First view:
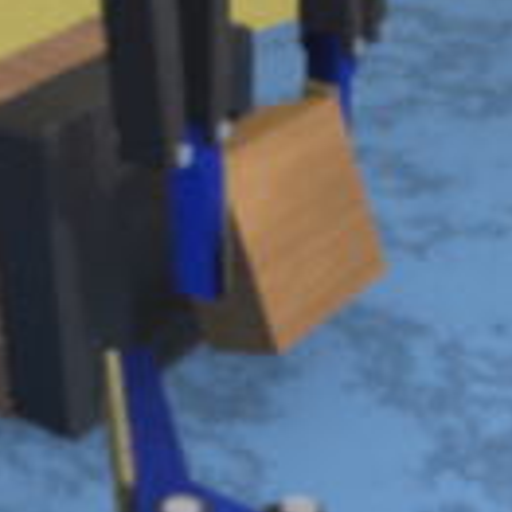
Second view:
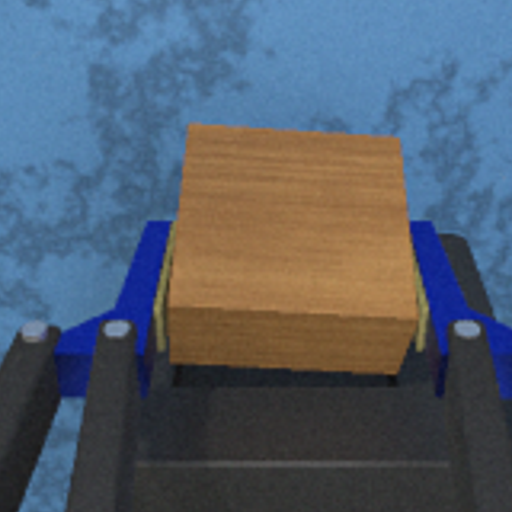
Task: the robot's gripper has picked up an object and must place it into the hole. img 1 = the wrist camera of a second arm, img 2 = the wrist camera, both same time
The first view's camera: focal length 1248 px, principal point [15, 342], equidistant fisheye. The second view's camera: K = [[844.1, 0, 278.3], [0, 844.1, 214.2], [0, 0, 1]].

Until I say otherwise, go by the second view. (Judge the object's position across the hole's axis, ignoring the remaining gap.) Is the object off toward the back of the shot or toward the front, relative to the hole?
Toward the front
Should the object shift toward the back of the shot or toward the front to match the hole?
Toward the back
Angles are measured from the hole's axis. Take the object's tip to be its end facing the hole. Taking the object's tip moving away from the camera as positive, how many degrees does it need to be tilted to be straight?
-21°
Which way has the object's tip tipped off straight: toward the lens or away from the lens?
Away from the lens, by 21°.
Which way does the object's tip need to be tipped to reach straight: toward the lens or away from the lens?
Toward the lens, by 21°.
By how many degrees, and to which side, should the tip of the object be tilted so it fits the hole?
5° to the right
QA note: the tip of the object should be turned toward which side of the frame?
Right
